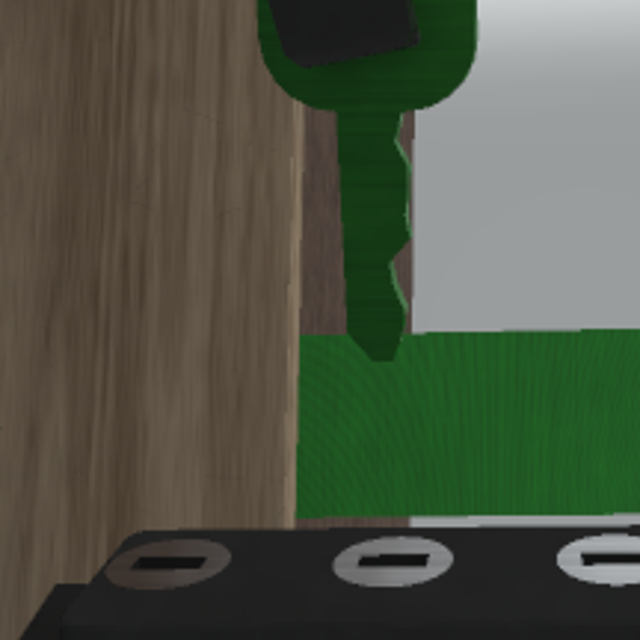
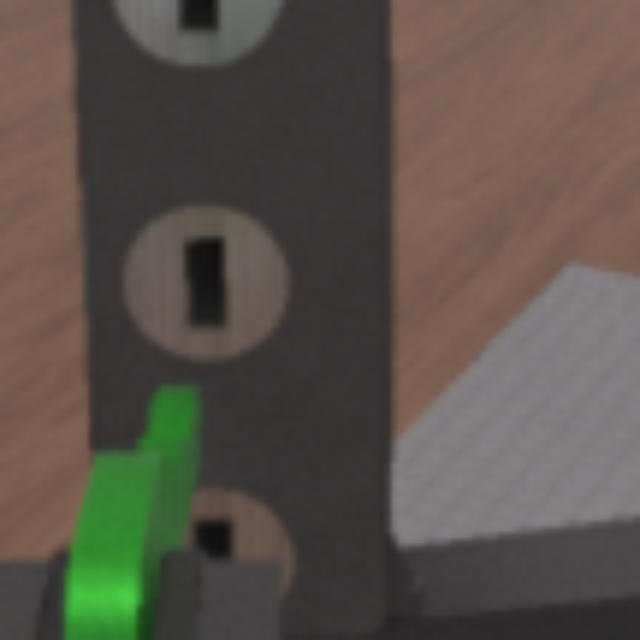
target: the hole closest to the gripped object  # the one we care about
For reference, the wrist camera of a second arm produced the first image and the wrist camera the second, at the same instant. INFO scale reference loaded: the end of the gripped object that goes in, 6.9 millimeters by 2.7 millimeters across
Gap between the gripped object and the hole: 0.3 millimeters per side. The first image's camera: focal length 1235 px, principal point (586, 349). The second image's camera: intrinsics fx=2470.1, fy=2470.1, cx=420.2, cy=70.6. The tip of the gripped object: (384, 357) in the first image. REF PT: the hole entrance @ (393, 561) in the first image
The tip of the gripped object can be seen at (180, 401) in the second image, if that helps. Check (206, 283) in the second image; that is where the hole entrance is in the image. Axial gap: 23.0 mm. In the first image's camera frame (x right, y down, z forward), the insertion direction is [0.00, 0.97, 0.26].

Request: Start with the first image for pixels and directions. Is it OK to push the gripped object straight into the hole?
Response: Yes. It's lined up and straight, so slide it straight in.
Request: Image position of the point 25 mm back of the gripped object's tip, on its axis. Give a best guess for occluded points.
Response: (373, 114)
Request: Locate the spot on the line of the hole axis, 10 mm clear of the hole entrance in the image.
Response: (389, 474)
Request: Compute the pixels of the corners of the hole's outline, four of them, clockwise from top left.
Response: (360, 555), (429, 554), (426, 567), (356, 568)
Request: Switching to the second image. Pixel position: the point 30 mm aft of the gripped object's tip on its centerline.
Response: (136, 611)
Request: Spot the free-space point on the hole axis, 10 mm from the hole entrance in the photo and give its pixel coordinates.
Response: (195, 331)
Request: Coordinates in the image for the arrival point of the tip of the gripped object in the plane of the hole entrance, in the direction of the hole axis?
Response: (206, 283)
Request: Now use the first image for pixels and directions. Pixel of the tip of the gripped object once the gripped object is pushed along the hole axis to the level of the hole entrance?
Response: (393, 561)
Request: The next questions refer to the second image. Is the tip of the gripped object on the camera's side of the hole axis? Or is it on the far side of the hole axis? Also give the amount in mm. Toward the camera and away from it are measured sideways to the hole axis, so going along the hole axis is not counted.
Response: 0.0 mm
